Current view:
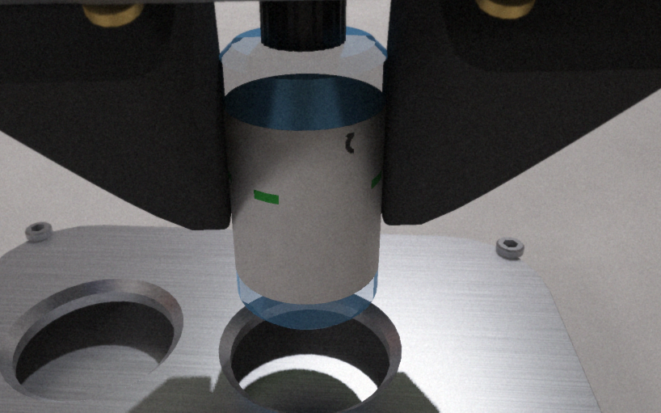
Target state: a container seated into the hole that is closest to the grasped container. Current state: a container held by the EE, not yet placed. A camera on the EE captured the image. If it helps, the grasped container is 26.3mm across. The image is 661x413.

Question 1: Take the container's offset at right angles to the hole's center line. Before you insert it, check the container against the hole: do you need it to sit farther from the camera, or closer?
Closer
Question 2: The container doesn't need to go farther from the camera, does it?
No, it doesn't.
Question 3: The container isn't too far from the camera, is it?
Yes, it is.
